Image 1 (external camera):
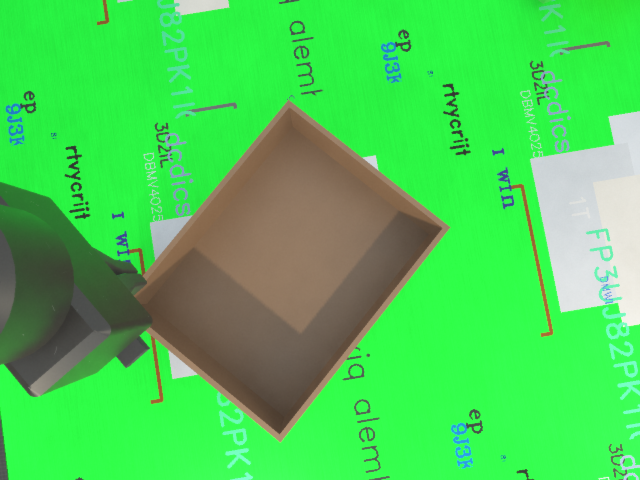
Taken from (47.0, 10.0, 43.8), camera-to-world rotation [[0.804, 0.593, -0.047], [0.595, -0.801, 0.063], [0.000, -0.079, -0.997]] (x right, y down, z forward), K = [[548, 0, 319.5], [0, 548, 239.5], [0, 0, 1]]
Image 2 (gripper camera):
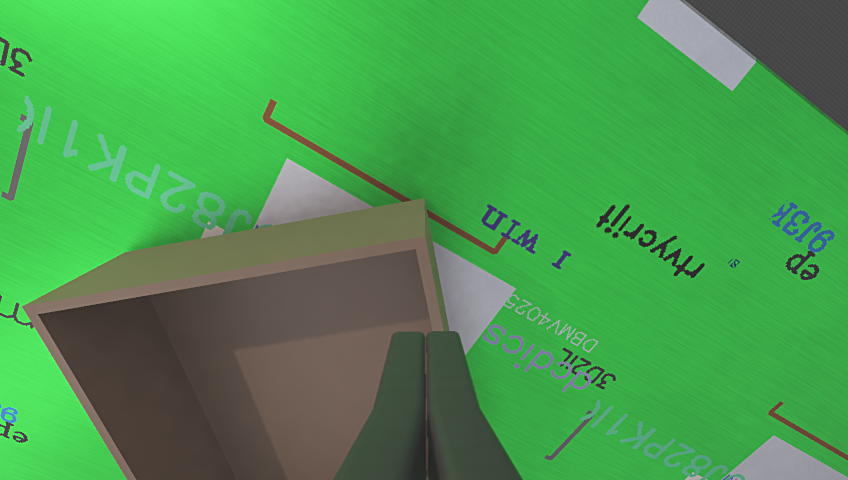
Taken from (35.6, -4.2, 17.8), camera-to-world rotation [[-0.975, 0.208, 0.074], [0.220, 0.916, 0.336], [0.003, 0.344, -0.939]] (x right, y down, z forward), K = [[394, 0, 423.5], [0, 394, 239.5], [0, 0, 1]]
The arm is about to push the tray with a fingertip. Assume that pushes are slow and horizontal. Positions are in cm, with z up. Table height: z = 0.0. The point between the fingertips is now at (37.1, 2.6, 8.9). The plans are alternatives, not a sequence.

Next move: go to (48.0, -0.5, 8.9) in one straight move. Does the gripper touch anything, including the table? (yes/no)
no

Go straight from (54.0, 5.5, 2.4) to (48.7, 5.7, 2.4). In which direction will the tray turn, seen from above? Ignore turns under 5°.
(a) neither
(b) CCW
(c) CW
c

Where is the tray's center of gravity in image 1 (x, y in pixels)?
(287, 268)
